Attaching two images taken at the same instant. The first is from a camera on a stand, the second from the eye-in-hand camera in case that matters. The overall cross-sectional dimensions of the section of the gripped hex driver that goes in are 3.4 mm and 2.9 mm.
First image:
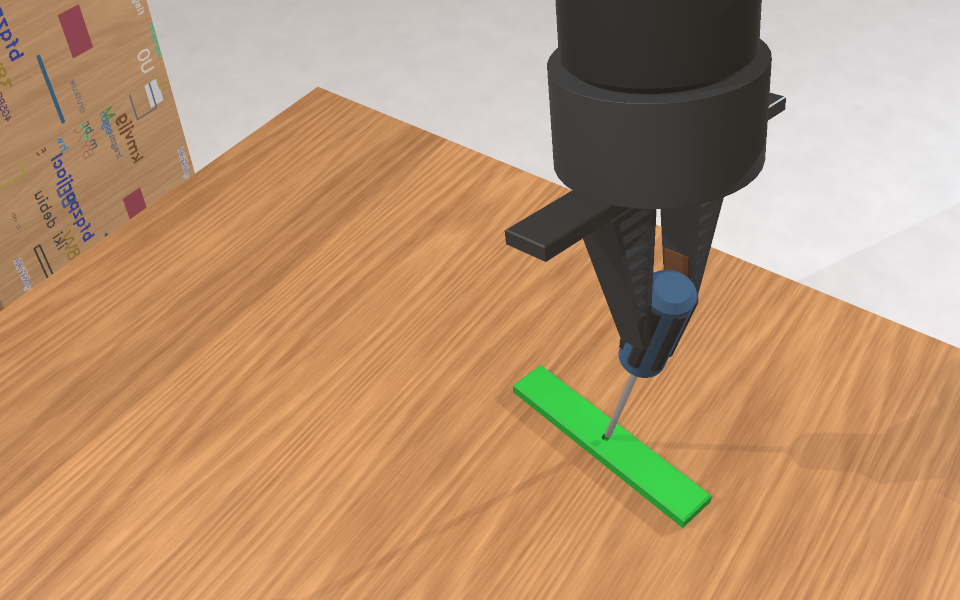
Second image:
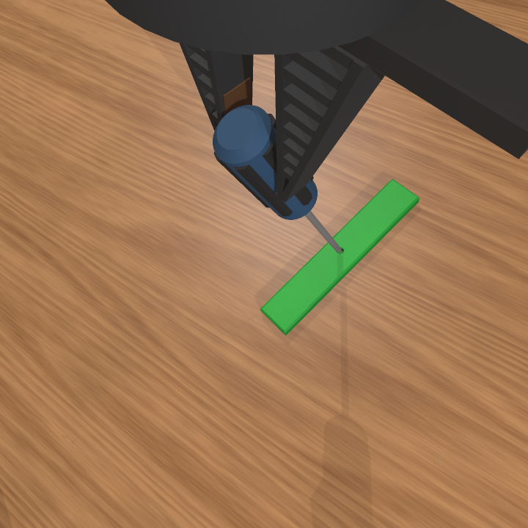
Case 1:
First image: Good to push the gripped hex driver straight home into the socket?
Not yet. Tilt the gripped hex driver's top 8 deg left and 11 deg to the far side, pivoting on its tip. Move the gripped hex driver 0.9 mm left and 0.6 mm to the far side. Then guide it straight in.
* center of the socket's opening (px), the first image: (605, 437)
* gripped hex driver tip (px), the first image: (608, 434)
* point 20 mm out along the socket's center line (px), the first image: (608, 410)
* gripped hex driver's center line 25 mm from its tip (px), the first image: (618, 411)
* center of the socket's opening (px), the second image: (340, 250)
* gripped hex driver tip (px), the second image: (338, 250)
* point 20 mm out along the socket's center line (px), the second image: (339, 235)
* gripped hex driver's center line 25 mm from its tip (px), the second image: (327, 236)
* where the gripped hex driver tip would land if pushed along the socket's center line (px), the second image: (338, 252)
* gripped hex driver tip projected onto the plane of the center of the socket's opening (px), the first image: (607, 438)
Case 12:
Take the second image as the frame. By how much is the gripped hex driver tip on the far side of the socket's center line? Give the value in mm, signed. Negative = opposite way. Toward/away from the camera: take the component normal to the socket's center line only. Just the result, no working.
-0.8
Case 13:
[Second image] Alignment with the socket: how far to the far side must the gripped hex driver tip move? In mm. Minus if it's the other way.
0.8
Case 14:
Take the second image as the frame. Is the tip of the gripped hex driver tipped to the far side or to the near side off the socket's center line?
far side
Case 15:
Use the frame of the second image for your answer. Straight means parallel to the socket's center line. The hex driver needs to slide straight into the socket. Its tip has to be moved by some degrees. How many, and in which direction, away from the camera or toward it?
6 degrees, toward the camera.
